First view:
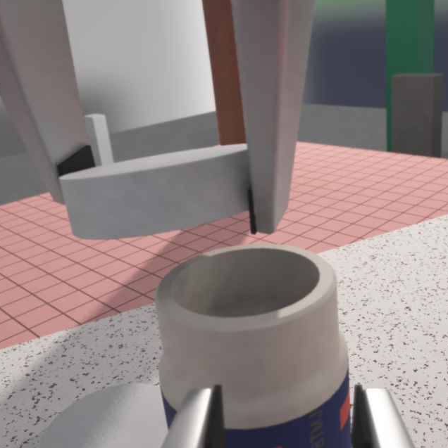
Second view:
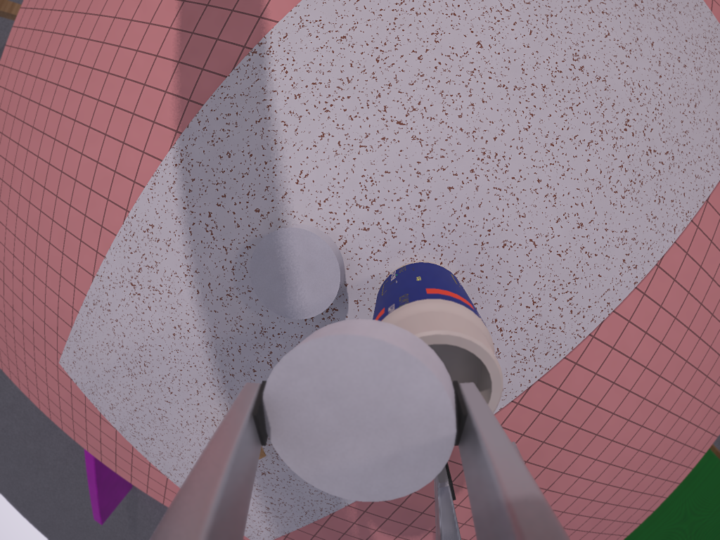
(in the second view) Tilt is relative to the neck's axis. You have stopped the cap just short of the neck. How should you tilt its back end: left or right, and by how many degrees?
Right, 6.4°
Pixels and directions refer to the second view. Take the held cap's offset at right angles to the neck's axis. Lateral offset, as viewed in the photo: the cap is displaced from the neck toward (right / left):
Left
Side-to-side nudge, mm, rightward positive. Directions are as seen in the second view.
24 mm
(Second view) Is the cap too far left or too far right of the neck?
left
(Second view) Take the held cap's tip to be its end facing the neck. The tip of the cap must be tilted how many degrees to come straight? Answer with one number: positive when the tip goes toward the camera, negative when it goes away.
+6.9°
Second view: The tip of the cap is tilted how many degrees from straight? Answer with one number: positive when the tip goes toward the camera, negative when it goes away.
-6.9°
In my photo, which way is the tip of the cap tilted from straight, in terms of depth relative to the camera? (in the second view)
Away from the camera
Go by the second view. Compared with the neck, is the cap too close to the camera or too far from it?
Too close
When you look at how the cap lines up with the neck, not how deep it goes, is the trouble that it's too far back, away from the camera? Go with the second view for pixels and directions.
No
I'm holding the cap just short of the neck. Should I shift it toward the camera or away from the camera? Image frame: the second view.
I should shift it away from the camera.
